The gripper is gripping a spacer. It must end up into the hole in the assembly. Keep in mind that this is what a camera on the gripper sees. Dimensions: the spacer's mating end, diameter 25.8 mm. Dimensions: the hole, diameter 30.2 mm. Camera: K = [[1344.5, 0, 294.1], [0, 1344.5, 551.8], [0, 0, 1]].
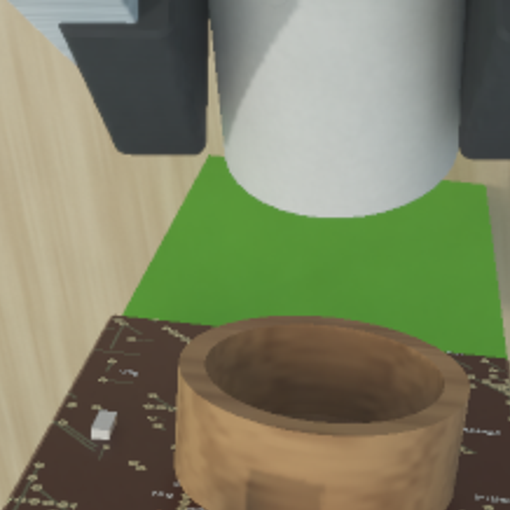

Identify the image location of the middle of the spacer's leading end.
(341, 142)
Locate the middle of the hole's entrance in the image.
(324, 370)
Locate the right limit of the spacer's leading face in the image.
(458, 143)
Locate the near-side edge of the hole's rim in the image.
(319, 422)
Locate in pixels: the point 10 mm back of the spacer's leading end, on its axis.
(338, 61)
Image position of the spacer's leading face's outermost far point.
(343, 75)
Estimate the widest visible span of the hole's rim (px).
240
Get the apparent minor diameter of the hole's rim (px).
97
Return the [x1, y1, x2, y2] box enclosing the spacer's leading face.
[225, 75, 458, 217]
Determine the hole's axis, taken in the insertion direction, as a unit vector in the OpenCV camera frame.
[-0.08, 0.85, 0.52]
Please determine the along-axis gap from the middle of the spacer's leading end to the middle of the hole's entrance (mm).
30
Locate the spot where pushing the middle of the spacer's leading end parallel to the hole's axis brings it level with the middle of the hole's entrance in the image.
(316, 389)
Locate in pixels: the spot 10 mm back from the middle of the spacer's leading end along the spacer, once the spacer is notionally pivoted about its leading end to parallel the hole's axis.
(350, 48)
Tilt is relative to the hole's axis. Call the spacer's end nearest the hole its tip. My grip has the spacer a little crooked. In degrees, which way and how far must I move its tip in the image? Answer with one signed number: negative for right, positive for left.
6°
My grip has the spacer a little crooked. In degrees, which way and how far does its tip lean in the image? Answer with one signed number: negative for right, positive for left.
-6°
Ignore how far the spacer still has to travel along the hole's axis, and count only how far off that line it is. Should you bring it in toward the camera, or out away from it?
Out away from it
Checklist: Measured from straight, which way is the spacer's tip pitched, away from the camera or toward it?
The tip is pitched 22° away from the camera.
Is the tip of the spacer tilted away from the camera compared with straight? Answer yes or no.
yes
